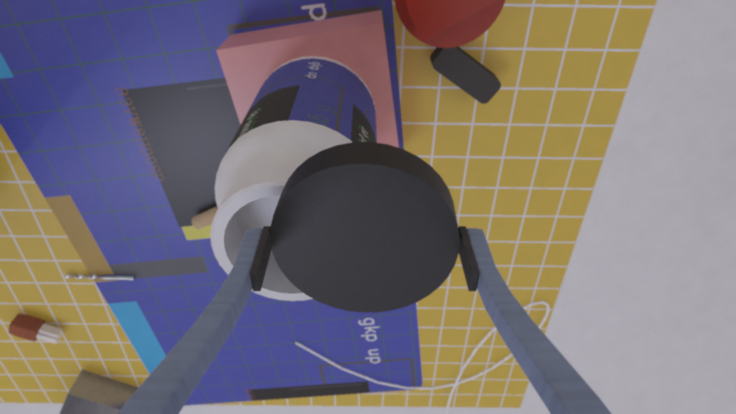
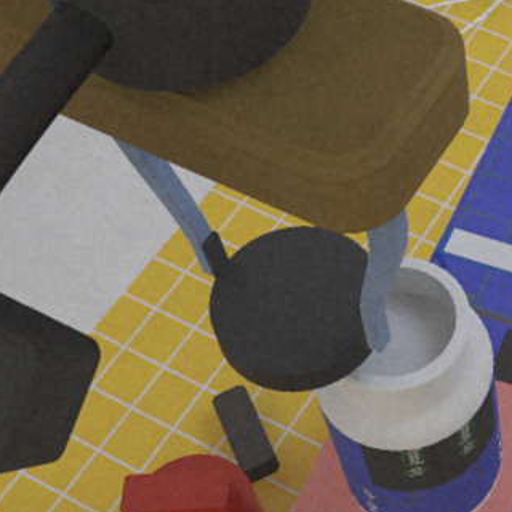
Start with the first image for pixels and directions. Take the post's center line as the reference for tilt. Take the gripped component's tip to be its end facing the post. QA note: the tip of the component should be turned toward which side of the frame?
Left
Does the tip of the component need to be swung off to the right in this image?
No.
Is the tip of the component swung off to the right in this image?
Yes.
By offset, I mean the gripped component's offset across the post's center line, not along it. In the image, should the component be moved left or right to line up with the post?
Left
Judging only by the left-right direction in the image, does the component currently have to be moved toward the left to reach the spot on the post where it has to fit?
Yes
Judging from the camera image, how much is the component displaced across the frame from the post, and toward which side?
24.8 mm toward the right
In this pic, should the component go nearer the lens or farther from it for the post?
Farther
